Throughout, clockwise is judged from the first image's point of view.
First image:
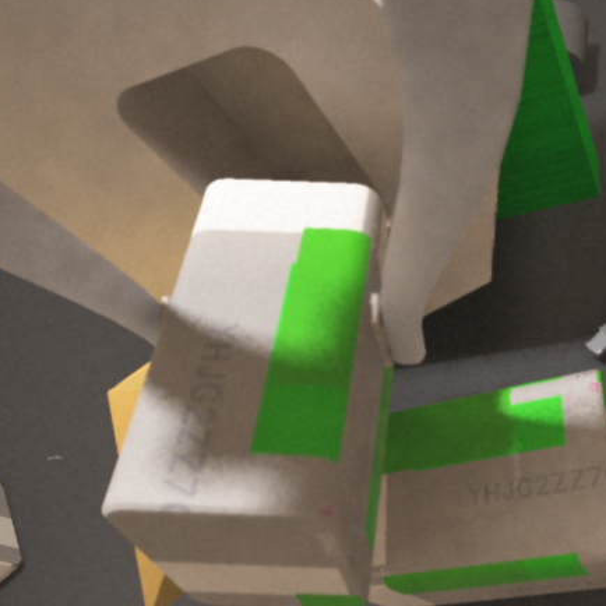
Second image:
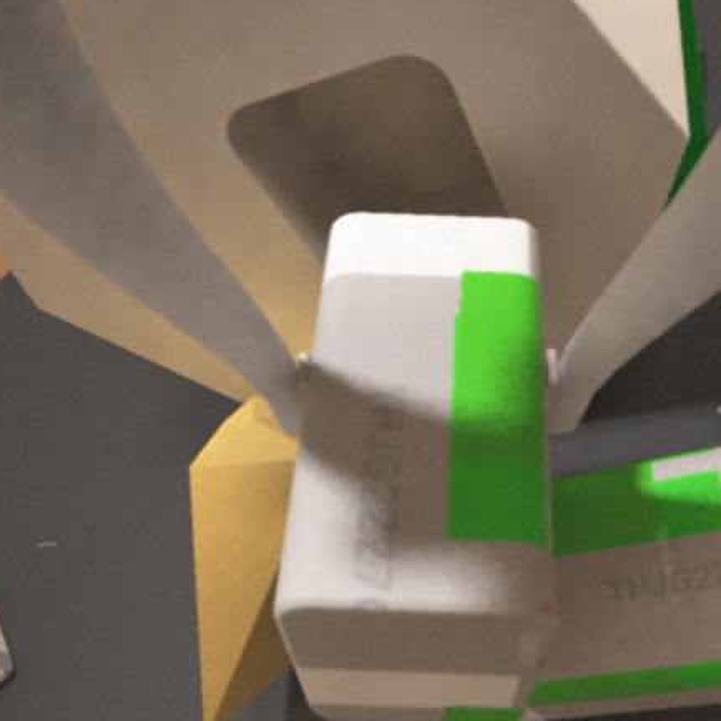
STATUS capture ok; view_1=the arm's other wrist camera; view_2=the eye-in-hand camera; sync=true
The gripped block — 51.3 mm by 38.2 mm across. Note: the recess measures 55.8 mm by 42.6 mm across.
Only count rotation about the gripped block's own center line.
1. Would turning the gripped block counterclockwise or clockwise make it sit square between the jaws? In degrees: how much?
1° counterclockwise
